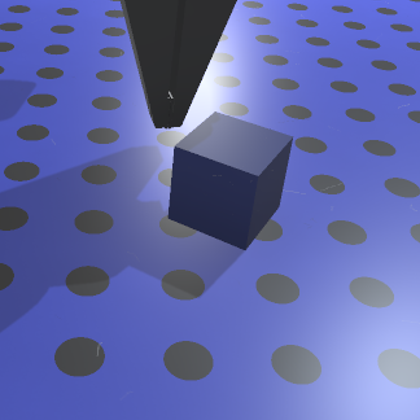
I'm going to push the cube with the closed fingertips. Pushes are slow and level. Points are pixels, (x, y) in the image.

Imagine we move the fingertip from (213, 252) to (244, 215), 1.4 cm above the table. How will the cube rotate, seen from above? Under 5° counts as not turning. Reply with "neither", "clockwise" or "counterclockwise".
counterclockwise
